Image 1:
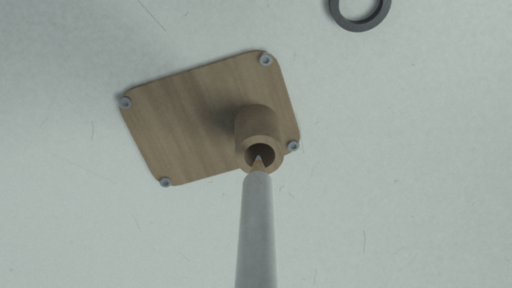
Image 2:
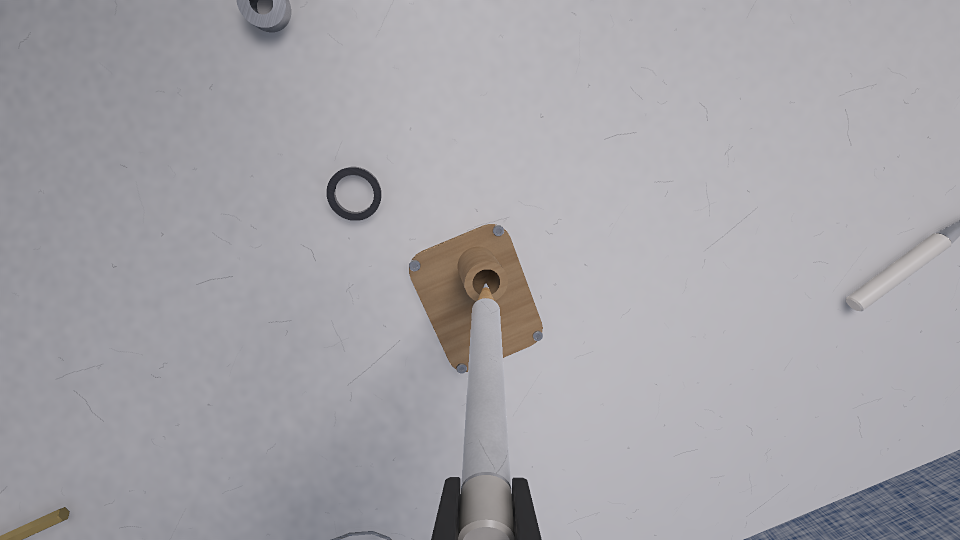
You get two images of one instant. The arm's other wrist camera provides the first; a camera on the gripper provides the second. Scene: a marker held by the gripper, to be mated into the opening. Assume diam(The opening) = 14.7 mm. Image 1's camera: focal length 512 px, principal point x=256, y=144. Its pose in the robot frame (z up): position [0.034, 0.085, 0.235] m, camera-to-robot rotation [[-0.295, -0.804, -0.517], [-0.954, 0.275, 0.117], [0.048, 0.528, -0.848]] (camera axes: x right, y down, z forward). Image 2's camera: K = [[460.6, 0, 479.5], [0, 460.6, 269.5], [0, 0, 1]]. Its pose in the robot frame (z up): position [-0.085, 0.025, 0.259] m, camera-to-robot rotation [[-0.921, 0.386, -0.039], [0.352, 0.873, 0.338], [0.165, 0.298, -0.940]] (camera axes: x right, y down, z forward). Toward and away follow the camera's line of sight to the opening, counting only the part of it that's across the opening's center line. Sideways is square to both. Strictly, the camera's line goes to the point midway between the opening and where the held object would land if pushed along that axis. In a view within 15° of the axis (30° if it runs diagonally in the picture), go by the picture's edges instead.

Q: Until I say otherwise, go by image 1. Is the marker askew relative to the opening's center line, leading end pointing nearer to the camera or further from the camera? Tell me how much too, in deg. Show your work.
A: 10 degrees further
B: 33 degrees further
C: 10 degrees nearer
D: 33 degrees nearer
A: If it were straight, the marker would be seen about 33° from end-on
It's seen about 23° from end-on
Its back end leans 33 - 23 = 10° nearer to the camera, so its leading end points further from the camera
Answer: A
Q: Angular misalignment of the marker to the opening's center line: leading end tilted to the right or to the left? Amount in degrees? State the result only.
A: 2 degrees right
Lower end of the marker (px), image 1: x=258, y=156
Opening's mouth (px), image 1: x=259, y=156
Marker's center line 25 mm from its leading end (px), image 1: x=258, y=179
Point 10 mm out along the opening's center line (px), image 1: x=260, y=168
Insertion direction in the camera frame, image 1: [-0.05, -0.53, 0.85]
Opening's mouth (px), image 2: x=486, y=282
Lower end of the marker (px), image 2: x=485, y=284
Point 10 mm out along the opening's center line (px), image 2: x=489, y=289
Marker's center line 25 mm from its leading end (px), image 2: x=485, y=305
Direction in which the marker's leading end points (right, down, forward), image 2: [0.01, -0.37, 0.93]
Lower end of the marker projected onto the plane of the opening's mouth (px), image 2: x=485, y=283
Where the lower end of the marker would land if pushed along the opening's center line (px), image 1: x=258, y=155
